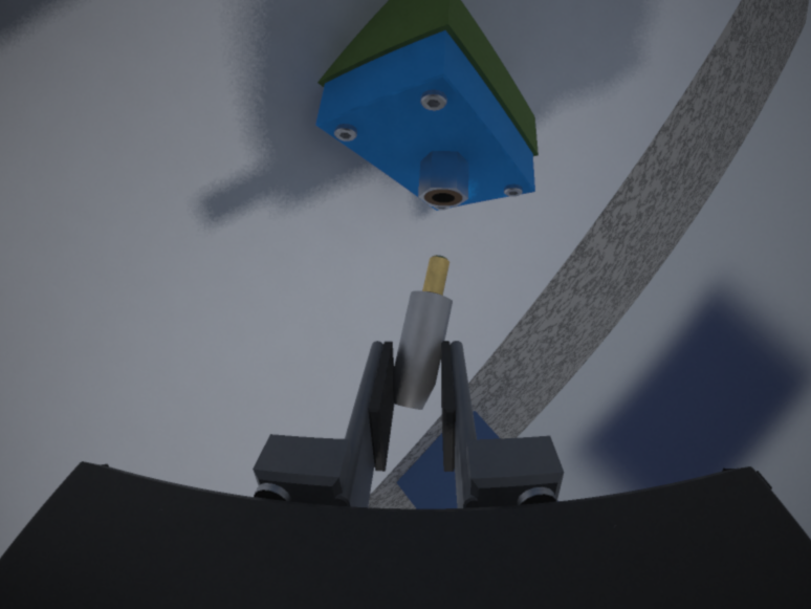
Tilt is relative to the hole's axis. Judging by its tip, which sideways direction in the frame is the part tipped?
Right

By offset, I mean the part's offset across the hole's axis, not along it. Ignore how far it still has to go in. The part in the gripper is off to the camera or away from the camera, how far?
Away from the camera, 5.8 mm.
